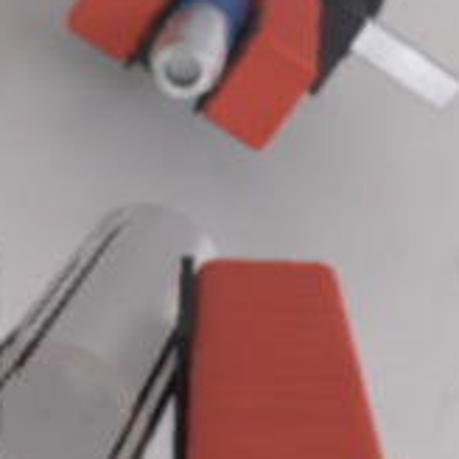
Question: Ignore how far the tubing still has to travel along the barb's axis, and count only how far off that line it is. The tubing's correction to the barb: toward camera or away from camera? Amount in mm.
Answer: Toward camera, 2 mm.
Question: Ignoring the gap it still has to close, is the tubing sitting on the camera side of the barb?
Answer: No
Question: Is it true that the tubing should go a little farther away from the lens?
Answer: No
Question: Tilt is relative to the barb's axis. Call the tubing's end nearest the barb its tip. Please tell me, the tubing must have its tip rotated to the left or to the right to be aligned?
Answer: To the left.
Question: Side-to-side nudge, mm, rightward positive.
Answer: -5 mm
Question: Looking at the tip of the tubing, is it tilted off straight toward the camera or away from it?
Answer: Toward
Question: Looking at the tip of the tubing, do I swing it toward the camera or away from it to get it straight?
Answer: Away
